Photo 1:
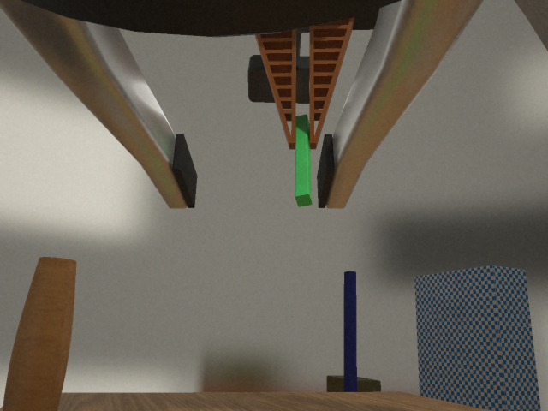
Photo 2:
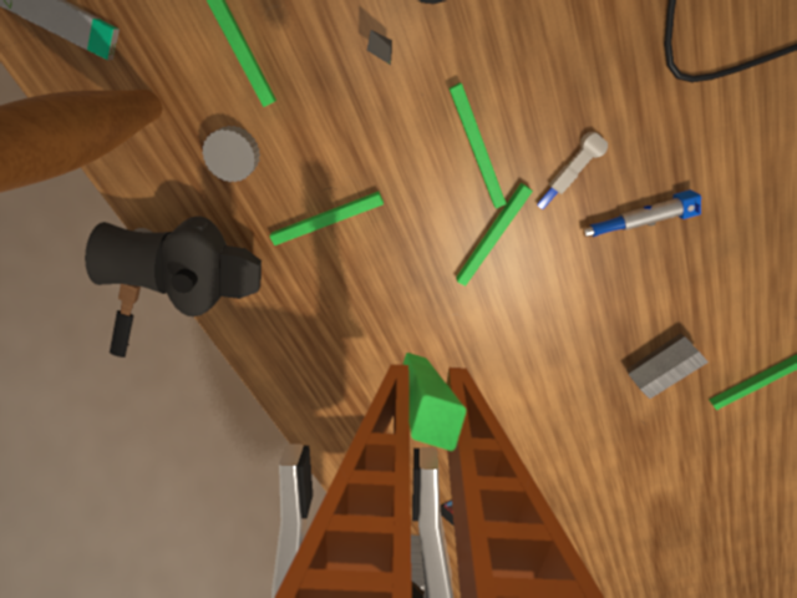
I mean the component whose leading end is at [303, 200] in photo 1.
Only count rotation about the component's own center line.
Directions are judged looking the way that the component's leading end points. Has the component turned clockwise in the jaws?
Yes
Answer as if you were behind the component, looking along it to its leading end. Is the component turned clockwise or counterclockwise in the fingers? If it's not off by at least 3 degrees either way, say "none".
Clockwise
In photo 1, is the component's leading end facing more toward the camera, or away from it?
Toward
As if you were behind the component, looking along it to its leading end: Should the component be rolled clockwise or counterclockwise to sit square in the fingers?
Counterclockwise
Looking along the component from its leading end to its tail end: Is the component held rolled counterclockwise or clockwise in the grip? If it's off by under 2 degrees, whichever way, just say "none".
Counterclockwise
